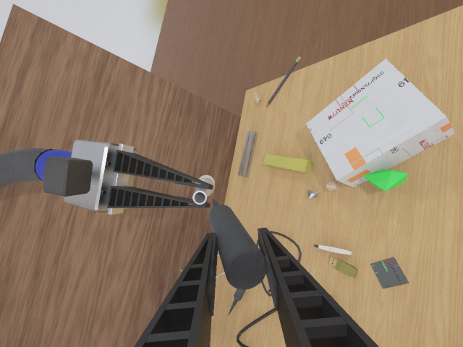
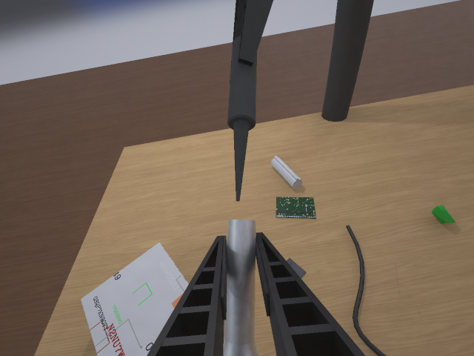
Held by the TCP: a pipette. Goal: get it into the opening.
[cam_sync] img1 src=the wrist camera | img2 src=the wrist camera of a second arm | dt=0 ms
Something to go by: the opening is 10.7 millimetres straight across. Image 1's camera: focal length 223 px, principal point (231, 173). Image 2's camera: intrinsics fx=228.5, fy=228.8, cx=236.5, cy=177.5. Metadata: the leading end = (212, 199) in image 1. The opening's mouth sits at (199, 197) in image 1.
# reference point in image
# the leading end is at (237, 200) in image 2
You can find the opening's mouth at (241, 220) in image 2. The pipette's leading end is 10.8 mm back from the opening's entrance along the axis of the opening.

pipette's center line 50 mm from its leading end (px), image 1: (221, 217)

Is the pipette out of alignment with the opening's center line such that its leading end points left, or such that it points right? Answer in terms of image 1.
left

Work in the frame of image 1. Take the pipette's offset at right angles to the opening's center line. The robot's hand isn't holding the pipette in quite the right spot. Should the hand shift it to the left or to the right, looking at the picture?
It should shift it to the left.

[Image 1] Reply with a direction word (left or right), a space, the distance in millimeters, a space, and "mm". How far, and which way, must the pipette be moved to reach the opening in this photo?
left 13 mm
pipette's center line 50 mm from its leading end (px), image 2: (241, 123)

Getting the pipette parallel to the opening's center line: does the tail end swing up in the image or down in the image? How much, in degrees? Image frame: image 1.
up, 2°

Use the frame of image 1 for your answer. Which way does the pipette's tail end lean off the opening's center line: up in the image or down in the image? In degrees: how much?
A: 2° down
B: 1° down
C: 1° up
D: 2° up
A
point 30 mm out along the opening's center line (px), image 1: (196, 204)
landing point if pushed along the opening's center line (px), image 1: (213, 197)
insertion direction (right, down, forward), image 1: [-0.05, -0.09, 0.99]
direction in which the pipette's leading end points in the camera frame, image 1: [-0.20, -0.13, 0.97]
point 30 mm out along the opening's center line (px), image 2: (243, 160)
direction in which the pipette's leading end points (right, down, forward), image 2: [-0.05, 0.93, -0.36]
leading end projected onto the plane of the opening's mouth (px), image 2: (237, 220)

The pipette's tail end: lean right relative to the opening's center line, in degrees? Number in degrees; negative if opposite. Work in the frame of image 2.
1
